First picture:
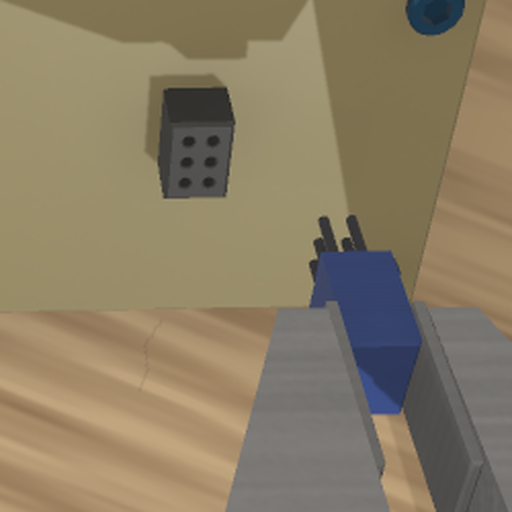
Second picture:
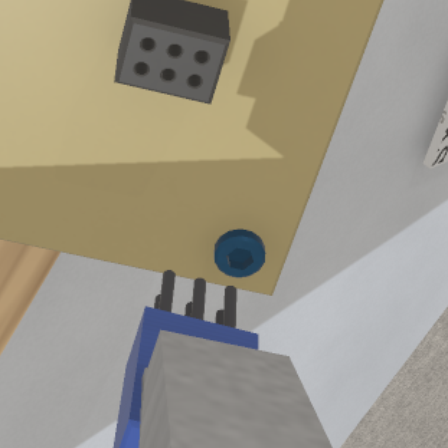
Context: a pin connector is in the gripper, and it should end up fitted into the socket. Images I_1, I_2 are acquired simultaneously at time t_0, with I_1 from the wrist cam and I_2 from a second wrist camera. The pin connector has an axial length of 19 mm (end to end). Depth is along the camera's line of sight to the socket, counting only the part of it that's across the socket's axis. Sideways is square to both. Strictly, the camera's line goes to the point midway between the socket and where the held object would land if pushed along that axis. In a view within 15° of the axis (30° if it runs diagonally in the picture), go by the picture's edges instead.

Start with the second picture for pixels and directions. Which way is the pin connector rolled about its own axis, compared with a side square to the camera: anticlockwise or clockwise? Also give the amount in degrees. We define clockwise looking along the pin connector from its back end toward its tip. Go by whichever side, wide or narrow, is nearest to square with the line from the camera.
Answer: Clockwise, 12°

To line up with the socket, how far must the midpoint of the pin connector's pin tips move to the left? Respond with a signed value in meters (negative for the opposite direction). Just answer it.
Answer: 0.0022

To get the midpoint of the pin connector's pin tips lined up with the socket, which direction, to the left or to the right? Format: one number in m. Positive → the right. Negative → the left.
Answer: -0.0022

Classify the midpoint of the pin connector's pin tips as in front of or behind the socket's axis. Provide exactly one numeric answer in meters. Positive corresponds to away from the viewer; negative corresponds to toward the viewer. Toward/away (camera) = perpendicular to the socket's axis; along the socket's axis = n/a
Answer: 0.0104
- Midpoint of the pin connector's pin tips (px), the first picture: [332, 241]
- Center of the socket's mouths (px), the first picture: [198, 162]
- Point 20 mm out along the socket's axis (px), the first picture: [222, 276]
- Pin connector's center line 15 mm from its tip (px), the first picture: [366, 352]
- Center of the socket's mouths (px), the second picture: [171, 63]
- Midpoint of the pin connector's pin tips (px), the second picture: [195, 294]
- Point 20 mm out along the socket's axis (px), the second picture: [168, 175]
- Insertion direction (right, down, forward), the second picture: [0.00, -0.51, 0.86]
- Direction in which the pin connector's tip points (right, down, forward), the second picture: [0.06, -0.51, 0.86]
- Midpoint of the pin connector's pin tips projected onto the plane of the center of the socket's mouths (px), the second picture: [194, 160]
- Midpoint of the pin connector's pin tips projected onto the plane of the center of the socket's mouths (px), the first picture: [295, 122]
